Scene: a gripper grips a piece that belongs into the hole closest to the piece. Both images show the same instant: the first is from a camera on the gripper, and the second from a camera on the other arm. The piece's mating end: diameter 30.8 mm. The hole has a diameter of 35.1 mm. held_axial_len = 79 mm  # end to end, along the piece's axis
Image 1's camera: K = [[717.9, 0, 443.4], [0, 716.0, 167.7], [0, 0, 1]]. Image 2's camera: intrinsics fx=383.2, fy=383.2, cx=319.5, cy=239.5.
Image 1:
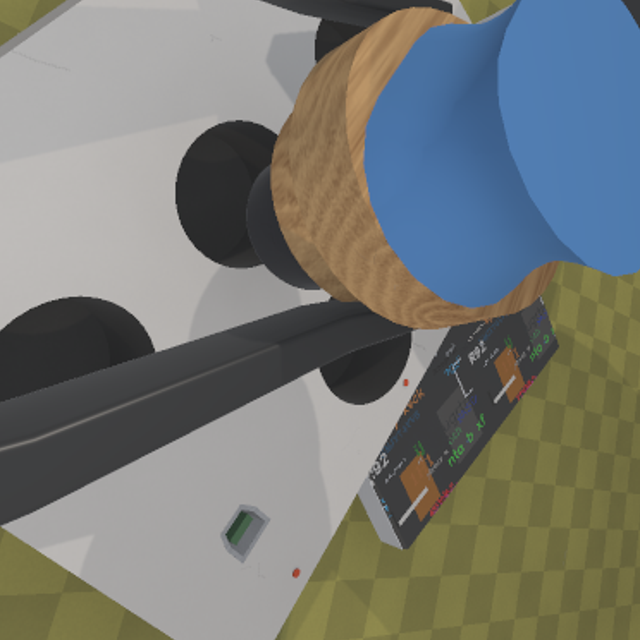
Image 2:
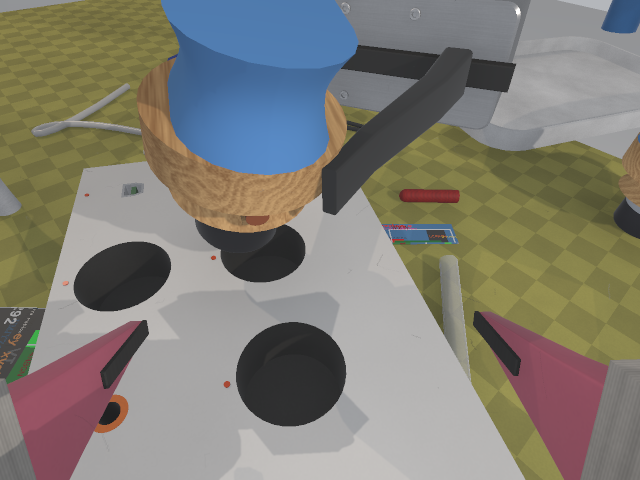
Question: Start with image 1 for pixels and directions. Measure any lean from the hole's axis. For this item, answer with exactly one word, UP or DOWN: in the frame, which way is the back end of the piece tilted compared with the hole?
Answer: UP
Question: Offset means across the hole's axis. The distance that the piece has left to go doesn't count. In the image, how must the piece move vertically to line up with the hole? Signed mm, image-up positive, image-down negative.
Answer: +7.7 mm
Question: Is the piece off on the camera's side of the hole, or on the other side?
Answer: the other side
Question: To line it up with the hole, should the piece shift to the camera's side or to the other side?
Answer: the camera's side
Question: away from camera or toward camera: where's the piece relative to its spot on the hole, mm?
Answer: away from camera, 4.6 mm
